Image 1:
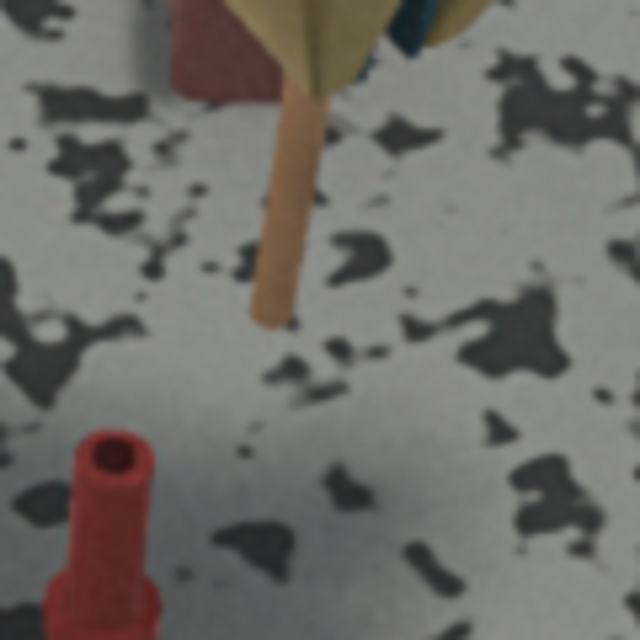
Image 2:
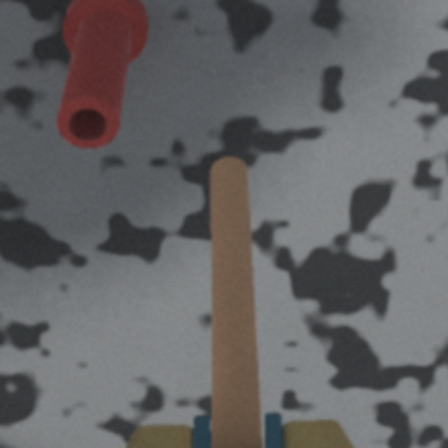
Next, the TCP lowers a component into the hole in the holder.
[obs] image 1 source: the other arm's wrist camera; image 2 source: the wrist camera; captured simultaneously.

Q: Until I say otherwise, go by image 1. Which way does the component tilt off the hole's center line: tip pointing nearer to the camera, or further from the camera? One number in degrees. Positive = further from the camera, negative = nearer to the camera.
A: +1

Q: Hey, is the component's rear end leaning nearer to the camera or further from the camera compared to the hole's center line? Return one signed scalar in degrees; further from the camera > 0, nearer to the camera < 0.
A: -1

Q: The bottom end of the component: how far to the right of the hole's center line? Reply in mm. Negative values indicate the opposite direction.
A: +12.6

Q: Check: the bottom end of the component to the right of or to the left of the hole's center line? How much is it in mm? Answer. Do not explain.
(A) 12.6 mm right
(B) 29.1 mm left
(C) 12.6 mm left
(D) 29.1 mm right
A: A

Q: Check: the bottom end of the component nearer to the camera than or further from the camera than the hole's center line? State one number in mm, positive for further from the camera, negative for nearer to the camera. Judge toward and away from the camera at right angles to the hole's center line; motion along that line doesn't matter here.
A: +10.5

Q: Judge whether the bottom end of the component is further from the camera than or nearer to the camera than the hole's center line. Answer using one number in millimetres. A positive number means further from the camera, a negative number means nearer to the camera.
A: +10.5
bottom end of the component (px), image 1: (270, 315)
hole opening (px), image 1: (114, 455)
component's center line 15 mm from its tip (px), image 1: (290, 195)
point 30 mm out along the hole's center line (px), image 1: (133, 215)
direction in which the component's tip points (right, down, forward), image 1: [0.03, 0.60, 0.80]
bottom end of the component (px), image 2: (229, 169)
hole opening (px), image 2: (87, 124)
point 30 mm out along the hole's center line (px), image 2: (51, 315)
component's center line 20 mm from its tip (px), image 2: (233, 307)
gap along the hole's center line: 9.0 mm
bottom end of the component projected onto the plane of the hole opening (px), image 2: (228, 122)
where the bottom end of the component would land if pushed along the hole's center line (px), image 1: (261, 384)
